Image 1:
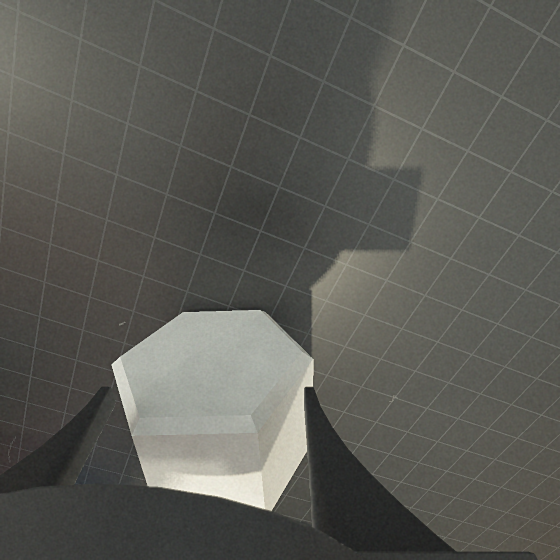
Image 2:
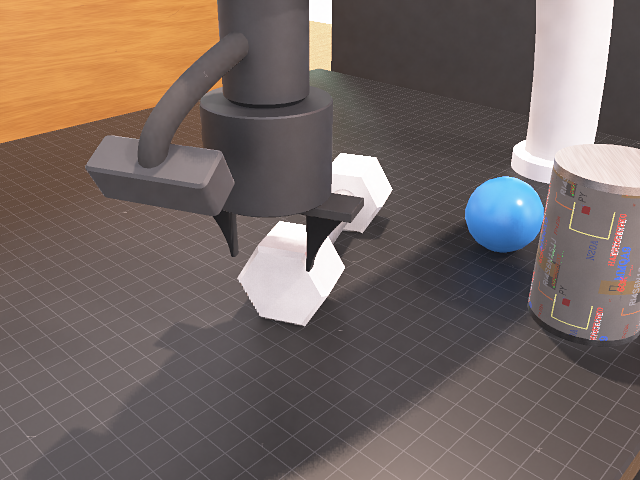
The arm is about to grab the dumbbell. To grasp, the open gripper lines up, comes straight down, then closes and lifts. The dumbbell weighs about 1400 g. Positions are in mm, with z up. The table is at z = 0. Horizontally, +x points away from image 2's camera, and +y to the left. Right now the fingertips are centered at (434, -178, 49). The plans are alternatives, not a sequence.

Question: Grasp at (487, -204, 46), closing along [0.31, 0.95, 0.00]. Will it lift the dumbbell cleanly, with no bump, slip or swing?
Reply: No

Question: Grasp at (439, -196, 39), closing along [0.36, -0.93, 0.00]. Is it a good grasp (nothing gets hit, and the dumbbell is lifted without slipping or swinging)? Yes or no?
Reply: No

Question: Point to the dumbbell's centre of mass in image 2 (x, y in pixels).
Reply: (325, 227)

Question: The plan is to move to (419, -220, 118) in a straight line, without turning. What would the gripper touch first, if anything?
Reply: Nothing
